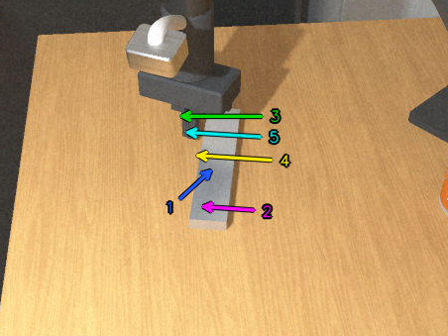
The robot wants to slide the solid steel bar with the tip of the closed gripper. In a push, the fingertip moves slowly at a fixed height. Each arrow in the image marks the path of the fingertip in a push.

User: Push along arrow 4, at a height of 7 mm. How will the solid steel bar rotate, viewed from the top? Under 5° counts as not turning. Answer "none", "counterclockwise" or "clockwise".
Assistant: counterclockwise
